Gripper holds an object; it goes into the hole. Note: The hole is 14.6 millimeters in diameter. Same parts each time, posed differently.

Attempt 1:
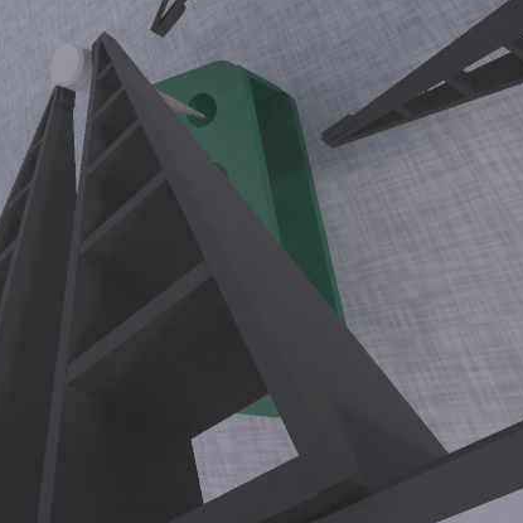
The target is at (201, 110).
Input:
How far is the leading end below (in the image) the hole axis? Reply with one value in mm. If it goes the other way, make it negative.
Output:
2.2

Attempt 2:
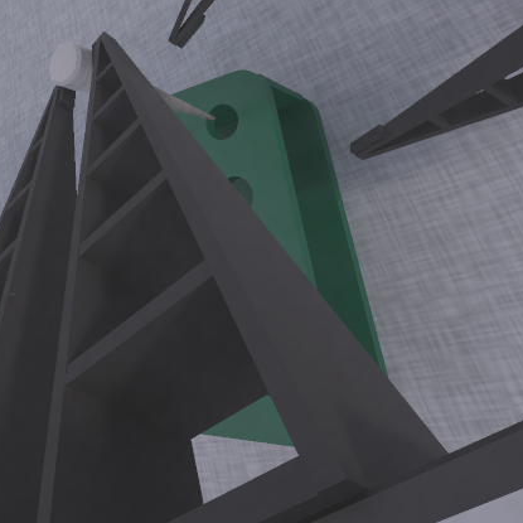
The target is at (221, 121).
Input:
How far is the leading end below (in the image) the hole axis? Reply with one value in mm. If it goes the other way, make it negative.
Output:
-0.2

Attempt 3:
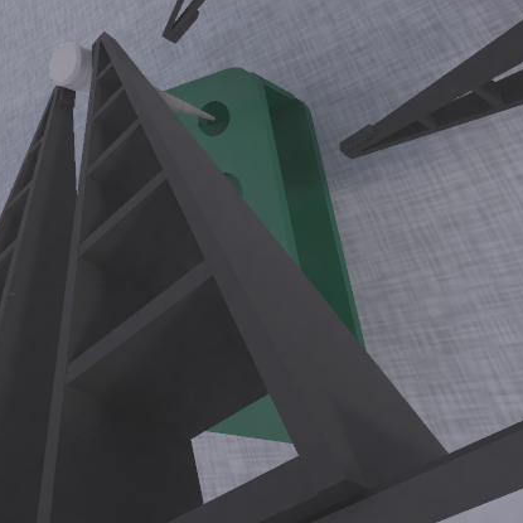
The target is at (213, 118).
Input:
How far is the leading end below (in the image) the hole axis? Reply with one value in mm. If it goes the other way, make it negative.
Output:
0.0

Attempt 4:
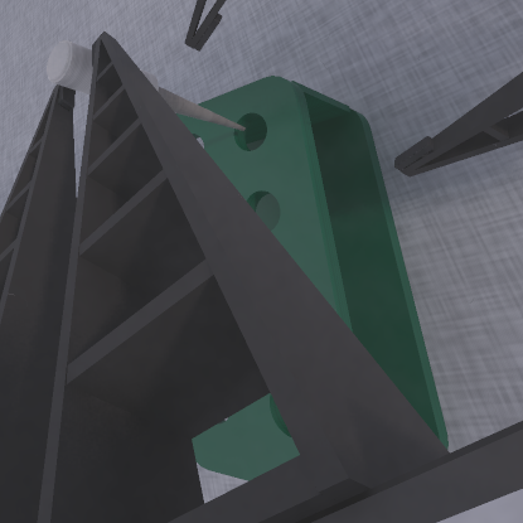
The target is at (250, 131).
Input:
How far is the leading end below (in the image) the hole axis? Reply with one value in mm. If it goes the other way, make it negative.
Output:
-0.3

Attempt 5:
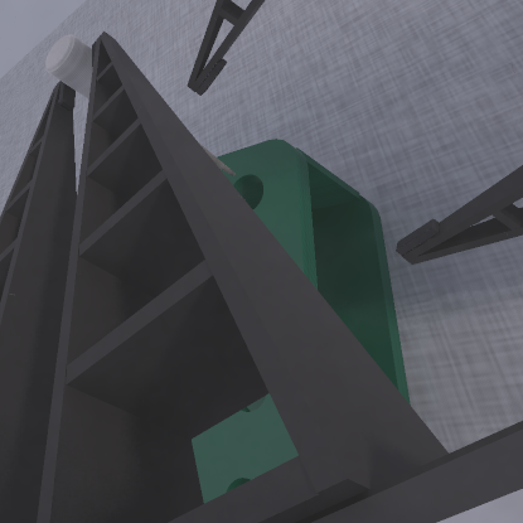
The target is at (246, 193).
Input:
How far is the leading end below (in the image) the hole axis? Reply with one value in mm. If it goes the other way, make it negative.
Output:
-3.6

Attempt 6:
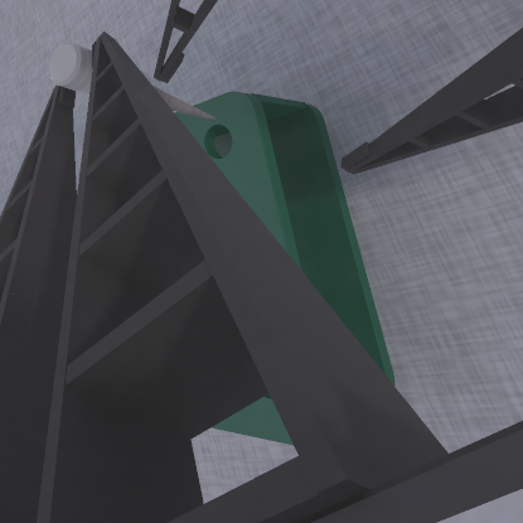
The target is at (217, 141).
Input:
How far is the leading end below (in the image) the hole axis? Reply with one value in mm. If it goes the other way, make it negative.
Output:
-9.3

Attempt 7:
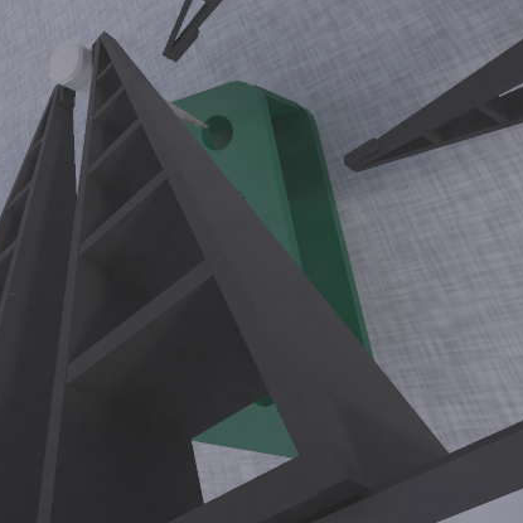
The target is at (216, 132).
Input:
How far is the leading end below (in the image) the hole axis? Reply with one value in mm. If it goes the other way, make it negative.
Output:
-1.3

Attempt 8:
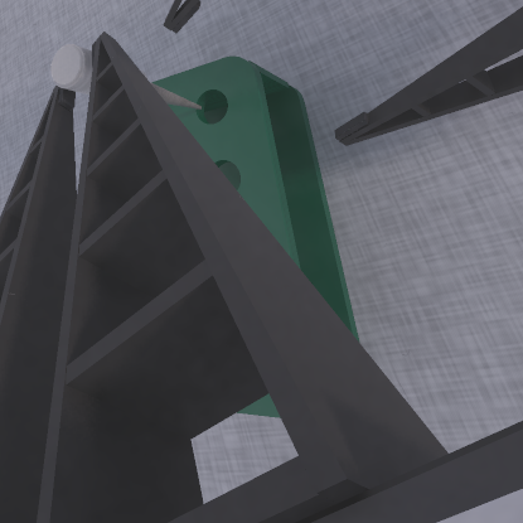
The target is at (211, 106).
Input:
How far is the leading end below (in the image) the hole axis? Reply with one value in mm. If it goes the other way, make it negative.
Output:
2.0
